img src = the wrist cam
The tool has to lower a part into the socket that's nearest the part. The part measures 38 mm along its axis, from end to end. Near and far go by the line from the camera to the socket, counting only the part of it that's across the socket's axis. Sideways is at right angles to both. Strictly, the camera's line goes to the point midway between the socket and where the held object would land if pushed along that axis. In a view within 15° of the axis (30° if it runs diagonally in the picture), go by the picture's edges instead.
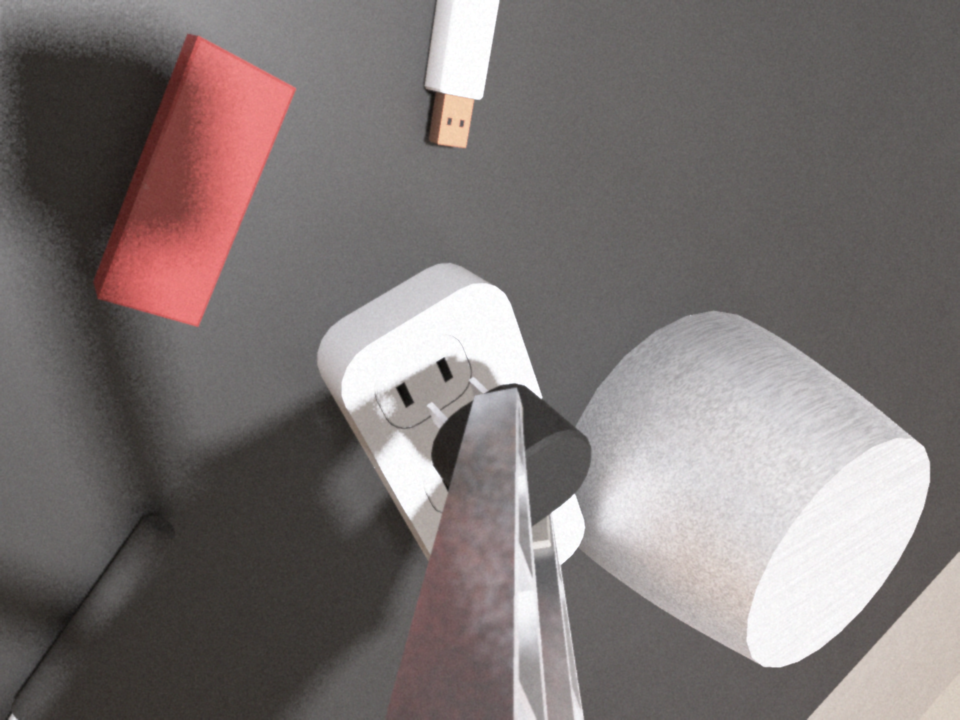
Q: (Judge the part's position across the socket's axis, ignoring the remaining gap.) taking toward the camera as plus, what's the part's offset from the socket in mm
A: -2.9 mm
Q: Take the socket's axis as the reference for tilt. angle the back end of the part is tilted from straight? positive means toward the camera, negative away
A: -4.8°
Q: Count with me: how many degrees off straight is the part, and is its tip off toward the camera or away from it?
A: 4.8 degrees, toward the camera.
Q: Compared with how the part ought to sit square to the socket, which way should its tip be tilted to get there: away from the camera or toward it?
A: Away from the camera
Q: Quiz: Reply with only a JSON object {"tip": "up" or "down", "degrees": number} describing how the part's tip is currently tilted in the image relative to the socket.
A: {"tip": "up", "degrees": 2.0}
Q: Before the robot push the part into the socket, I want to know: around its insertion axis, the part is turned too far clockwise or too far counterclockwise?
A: Too far clockwise
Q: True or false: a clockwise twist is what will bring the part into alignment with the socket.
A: False
